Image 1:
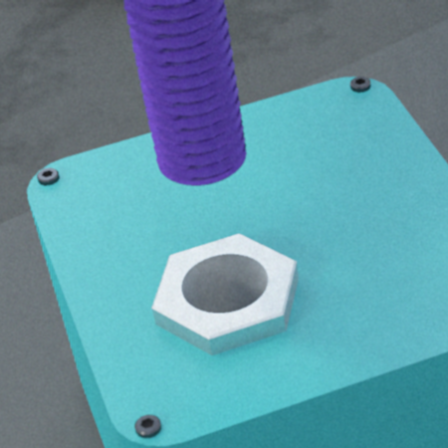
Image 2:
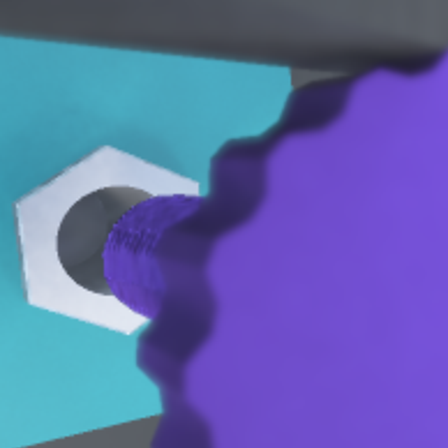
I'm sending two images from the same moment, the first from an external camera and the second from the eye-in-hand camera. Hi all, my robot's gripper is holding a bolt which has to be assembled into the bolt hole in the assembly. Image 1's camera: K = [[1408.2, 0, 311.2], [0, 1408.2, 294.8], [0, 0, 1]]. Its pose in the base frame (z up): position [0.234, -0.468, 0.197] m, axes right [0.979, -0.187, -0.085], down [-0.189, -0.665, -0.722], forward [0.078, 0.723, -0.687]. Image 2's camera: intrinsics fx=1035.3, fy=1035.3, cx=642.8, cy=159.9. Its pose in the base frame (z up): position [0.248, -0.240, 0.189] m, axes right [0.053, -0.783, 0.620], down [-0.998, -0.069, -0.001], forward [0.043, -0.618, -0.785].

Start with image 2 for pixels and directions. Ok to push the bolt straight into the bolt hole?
Yes. It's lined up and straight, so slide it straight in.
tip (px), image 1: [202, 159]
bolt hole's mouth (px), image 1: [224, 282]
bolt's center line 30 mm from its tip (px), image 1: [175, 8]
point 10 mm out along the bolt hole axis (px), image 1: [217, 242]
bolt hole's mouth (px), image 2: [118, 240]
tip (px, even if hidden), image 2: [170, 255]
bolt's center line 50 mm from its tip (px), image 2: [317, 296]
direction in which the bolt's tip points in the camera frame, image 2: [-0.62, 0.00, 0.79]
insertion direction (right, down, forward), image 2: [-0.62, 0.00, 0.78]
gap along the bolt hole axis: 29 mm
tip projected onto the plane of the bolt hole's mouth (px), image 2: [118, 241]
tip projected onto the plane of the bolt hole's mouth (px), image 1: [224, 283]
